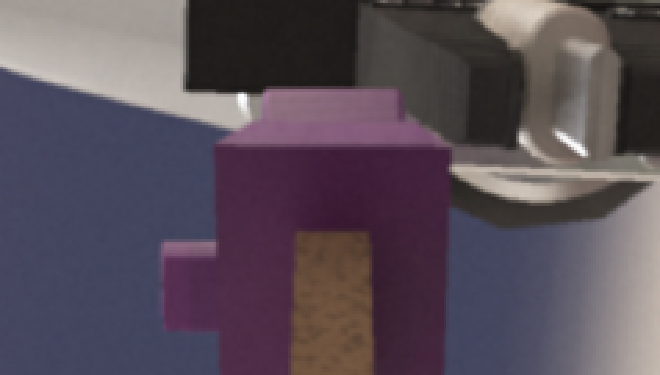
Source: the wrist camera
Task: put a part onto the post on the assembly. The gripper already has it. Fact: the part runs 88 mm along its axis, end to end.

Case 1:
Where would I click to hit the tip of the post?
[602, 105]

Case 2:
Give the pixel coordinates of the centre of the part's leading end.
[332, 194]

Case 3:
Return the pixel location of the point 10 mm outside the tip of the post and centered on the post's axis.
[616, 113]

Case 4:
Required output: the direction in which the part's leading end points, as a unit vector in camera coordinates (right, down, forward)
[-0.01, -0.55, 0.84]

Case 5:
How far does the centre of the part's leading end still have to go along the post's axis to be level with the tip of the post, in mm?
Unclear when looking along the axis: probably 0 to 21 mm. A look from the side would settle it.

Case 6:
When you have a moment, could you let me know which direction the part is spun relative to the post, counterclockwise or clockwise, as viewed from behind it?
Counterclockwise

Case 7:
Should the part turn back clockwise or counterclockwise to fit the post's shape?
clockwise

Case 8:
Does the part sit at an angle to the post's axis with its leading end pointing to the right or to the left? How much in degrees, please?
Right, 1 degree

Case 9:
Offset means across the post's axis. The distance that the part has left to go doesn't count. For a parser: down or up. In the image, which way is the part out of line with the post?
down

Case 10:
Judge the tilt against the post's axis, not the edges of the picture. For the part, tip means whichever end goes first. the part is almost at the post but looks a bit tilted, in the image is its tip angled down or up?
its tip is angled up.
